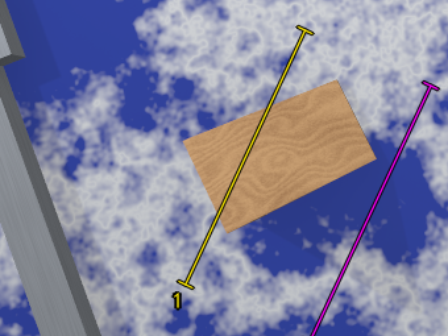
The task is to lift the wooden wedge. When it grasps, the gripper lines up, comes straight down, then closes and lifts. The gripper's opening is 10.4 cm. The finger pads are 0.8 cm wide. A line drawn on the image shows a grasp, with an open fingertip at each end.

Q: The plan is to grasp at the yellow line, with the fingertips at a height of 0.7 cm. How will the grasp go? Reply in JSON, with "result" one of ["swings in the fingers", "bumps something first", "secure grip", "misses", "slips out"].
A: {"result": "slips out"}
